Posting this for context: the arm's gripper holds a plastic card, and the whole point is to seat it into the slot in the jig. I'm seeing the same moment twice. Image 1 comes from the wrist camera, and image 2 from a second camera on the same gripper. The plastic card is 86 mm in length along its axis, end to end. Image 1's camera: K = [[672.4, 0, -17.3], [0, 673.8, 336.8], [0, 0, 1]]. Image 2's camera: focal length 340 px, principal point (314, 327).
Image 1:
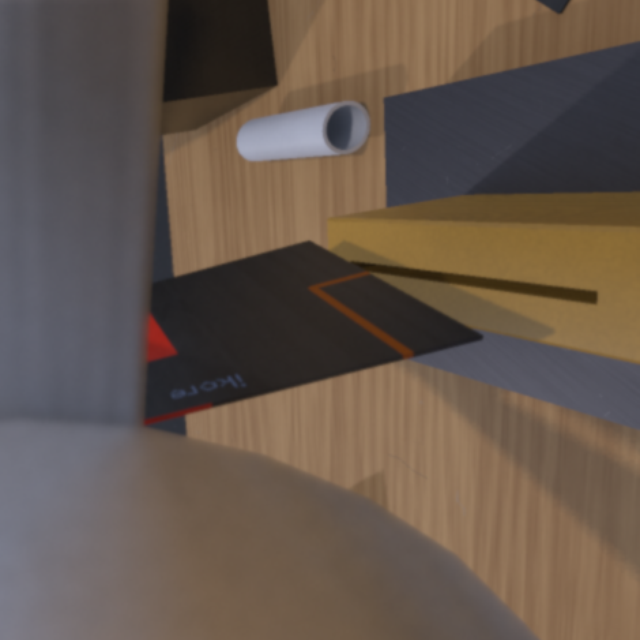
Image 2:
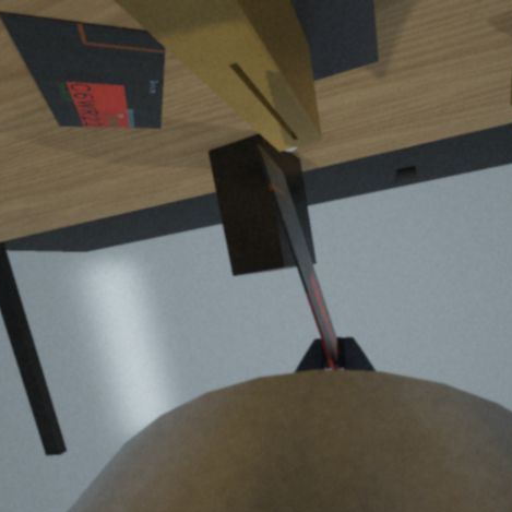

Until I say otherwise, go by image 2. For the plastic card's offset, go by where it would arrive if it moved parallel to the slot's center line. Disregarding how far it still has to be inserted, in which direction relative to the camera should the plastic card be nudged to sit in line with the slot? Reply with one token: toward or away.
away
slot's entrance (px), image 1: (447, 278)
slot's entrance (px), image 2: (272, 110)
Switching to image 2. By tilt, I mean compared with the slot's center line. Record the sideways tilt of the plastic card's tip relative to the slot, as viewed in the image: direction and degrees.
Left, 10°
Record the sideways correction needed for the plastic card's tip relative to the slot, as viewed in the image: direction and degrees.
Right, 10°
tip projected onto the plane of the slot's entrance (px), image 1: (454, 266)
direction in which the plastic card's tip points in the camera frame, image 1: [0.96, -0.26, -0.09]
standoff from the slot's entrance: 14.8 mm
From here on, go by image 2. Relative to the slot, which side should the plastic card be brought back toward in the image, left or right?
Right
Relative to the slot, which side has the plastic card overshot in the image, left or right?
Left
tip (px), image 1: (379, 279)
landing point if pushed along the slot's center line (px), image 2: (263, 110)
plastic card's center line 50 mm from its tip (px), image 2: (319, 304)
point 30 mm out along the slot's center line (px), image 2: (288, 208)
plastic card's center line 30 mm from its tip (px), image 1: (214, 323)
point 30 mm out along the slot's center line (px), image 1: (296, 305)
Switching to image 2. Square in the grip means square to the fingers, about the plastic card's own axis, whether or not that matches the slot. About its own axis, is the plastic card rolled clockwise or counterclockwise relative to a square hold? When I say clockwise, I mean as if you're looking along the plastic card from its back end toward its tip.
clockwise
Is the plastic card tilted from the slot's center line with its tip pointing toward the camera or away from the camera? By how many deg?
toward, 7 degrees
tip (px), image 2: (271, 160)
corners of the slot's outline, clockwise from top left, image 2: (229, 65), (237, 63), (298, 138), (293, 140)
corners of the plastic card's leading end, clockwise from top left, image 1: (313, 241), (477, 330), (477, 336), (313, 245)
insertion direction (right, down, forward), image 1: [0.98, -0.17, 0.09]
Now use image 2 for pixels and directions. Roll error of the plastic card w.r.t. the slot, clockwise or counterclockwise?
clockwise
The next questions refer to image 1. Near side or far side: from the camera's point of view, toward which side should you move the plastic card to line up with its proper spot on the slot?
Far side
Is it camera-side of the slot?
Yes.
